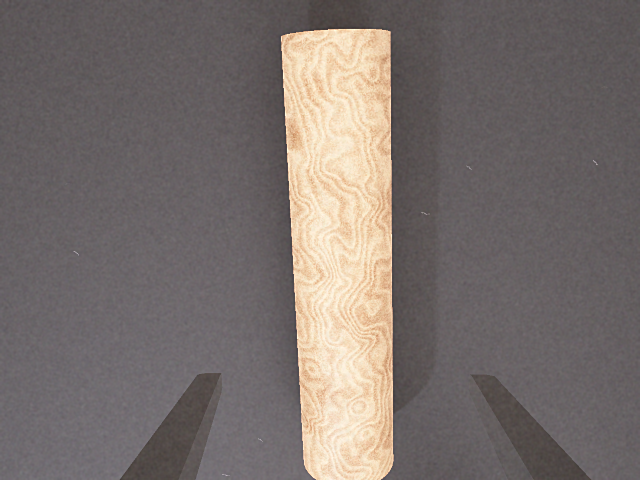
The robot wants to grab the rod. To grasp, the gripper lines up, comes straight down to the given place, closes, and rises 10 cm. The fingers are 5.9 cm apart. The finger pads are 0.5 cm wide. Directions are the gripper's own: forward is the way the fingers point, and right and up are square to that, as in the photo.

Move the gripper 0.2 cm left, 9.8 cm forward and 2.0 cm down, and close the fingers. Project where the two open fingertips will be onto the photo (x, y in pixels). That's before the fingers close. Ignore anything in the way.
(258, 307) and (400, 308)

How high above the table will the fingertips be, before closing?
1.1 cm

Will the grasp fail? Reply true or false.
false
